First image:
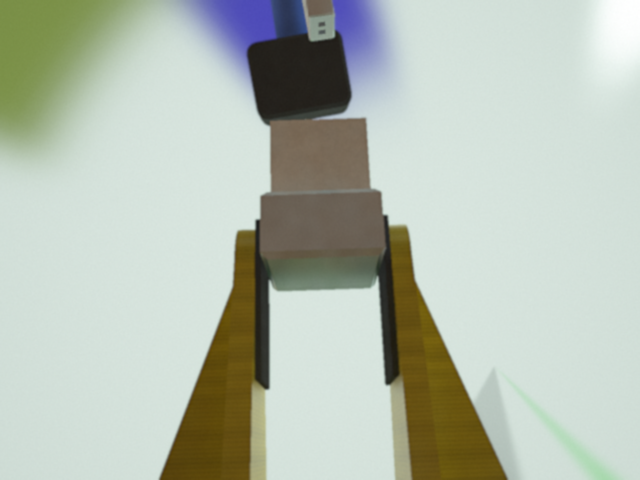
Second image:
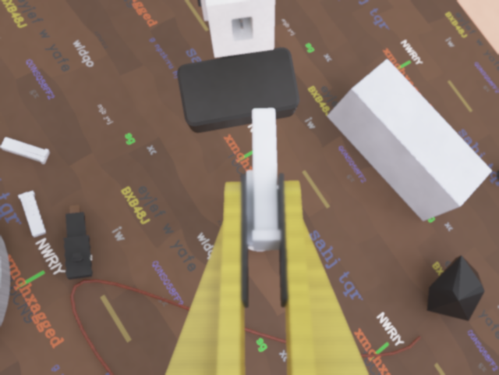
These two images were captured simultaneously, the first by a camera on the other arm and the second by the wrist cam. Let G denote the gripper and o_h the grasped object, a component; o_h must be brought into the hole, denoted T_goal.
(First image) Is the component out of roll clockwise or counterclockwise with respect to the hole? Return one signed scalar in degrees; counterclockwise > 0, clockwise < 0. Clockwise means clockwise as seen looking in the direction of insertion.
0
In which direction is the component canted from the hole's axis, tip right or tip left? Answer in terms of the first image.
Right
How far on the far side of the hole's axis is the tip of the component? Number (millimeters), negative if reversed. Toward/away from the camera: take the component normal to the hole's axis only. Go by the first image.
0
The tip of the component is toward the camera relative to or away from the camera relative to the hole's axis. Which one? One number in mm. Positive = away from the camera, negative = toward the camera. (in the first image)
0
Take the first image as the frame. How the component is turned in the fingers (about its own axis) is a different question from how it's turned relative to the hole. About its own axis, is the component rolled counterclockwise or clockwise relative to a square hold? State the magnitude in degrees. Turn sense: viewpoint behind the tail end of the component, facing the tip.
0°
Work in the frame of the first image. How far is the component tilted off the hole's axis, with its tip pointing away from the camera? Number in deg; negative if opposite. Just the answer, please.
3
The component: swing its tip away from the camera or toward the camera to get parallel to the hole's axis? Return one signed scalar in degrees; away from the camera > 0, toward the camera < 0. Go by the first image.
-3
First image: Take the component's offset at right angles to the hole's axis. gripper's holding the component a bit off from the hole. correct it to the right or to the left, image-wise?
to the left
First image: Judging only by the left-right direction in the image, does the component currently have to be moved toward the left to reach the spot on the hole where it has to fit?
Yes
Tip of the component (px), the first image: (322, 28)
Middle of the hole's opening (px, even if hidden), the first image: (319, 146)
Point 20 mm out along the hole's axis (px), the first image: (315, 51)
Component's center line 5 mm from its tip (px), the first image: (317, 6)
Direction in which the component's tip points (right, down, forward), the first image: [0.16, 0.95, -0.28]
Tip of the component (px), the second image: (263, 116)
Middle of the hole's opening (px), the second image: (242, 29)
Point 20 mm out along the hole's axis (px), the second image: (254, 97)
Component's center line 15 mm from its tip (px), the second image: (265, 178)
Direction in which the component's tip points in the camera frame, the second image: [-0.01, -0.94, 0.33]
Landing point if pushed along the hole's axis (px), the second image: (248, 27)
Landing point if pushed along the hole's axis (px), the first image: (326, 146)
